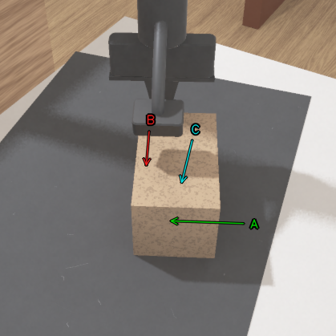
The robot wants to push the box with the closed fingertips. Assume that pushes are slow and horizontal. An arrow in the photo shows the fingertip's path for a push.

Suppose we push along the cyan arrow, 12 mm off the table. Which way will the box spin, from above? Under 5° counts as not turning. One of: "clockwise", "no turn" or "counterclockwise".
no turn
